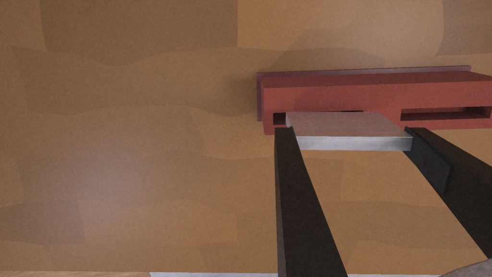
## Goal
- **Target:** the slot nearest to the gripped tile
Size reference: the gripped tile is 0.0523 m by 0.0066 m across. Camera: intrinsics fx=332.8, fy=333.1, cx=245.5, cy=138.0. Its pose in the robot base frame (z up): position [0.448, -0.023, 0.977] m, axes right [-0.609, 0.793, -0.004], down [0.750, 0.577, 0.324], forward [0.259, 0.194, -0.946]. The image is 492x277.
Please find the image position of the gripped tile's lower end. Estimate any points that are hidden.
(331, 117)
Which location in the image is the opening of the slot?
(317, 117)
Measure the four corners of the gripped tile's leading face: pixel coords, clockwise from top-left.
(285, 111), (378, 112), (377, 123), (285, 122)
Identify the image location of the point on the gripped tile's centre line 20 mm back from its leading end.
(340, 128)
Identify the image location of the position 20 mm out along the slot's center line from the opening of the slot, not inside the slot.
(325, 127)
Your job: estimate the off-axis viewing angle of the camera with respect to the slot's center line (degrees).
19
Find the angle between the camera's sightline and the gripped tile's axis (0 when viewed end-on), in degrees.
20
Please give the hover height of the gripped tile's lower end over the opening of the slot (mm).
8.6
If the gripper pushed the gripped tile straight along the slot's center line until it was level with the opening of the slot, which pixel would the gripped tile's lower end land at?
(328, 113)
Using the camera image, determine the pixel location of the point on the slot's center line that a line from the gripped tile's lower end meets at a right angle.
(320, 121)
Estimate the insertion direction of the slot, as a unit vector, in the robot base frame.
[0.00, 0.00, -1.00]
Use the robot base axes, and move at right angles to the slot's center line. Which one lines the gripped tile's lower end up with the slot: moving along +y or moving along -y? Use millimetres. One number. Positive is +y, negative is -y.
-3.3
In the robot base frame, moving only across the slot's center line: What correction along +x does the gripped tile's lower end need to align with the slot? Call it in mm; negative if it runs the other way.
+5.6
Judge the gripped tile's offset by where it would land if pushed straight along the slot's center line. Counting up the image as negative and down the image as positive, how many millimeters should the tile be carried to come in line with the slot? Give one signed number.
+2.5 mm
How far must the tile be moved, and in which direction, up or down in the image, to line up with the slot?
2.5 mm down
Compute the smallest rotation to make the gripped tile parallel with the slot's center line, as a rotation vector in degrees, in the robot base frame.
[0, -1, 0]
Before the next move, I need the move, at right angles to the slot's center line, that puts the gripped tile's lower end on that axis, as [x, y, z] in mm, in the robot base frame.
[5.6, -3.3, 0.0]
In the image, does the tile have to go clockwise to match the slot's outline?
No.
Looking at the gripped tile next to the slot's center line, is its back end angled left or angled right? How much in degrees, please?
1 degree left
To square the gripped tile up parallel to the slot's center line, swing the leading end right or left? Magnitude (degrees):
1 degree left
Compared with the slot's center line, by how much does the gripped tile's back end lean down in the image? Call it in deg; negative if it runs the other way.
+1
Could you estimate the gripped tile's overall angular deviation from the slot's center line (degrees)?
1
